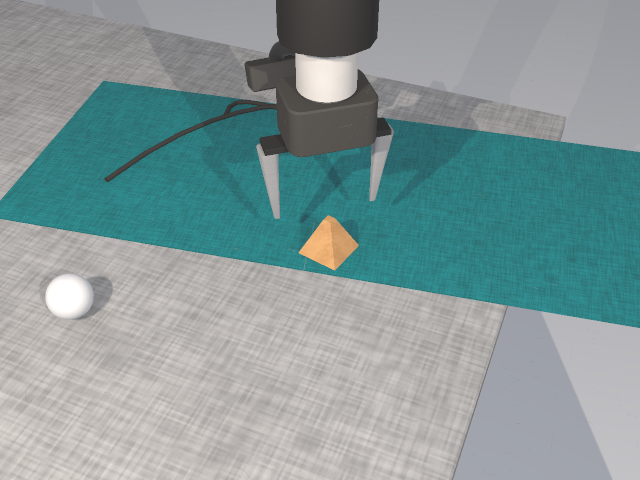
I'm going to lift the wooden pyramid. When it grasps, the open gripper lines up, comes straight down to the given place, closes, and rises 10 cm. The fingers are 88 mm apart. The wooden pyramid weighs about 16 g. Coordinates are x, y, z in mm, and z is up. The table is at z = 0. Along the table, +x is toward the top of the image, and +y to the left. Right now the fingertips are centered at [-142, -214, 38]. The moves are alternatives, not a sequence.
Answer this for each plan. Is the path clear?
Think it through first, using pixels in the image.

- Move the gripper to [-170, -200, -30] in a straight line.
Path of the gripper's tip: [325, 208] to [309, 280]
Height above the table: 38 mm to -30 mm
After 43 mm, a finger hits the table at [360, 239].
Answer: No

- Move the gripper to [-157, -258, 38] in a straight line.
Path of the gripper's tip: [325, 208] to [372, 218]
Height above the table: 38 mm to 38 mm
Nothing is in the way.
Answer: Yes
